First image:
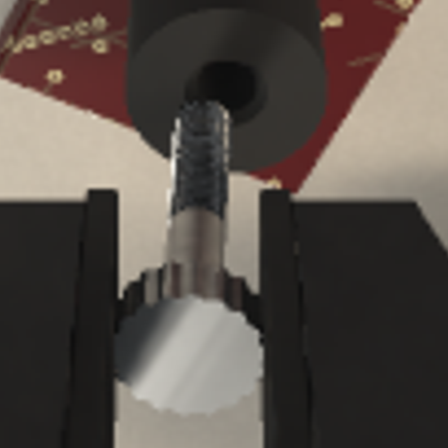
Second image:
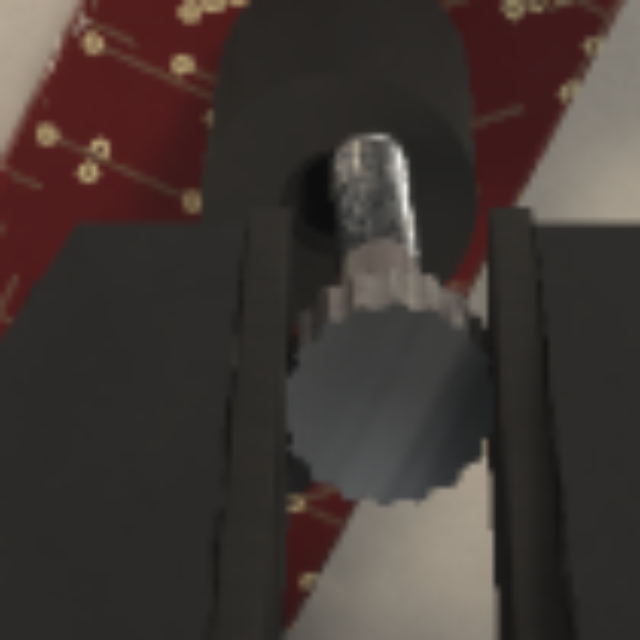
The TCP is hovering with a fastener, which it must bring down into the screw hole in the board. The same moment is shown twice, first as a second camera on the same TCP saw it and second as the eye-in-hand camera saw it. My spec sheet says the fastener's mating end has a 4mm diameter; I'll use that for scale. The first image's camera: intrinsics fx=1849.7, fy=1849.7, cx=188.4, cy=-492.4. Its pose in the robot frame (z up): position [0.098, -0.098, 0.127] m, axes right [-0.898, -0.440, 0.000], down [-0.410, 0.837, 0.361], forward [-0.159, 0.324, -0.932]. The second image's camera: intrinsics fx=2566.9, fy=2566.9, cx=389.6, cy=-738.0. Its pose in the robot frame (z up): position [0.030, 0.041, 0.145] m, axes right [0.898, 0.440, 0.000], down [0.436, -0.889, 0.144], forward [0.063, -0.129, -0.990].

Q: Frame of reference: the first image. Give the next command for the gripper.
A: Tilt the fastener's tail end 3° right, pivoting on its tip. Move the fastener 1.7 mm right and 2.2 mm towards the camera. Then slide it straight in.
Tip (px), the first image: [203, 120]
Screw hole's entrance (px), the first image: [226, 93]
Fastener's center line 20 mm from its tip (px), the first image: [189, 339]
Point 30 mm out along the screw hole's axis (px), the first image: [236, 443]
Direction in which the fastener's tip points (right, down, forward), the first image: [0.05, -0.36, 0.93]
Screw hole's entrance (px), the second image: [338, 203]
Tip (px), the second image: [369, 166]
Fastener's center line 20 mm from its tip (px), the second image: [389, 387]
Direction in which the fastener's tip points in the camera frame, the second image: [-0.05, -0.14, 0.99]
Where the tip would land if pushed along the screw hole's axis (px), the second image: [370, 164]
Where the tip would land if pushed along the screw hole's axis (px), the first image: [203, 118]
